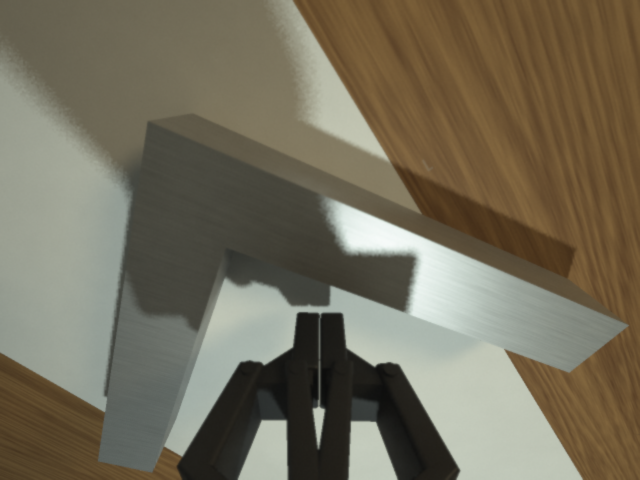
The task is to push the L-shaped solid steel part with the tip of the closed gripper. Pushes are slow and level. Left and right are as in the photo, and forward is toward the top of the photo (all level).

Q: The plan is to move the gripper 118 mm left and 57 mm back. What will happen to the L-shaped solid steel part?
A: It slides, and turns clockwise by about 20° (seen from above).
